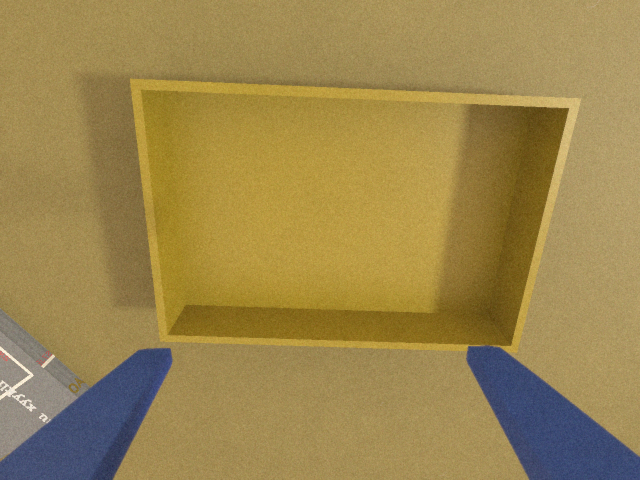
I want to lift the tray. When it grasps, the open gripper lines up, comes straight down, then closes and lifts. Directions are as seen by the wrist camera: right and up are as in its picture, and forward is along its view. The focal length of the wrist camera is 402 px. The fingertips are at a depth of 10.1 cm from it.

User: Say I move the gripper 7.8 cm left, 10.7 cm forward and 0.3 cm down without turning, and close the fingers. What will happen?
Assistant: It's held firmly, and lifts cleanly.
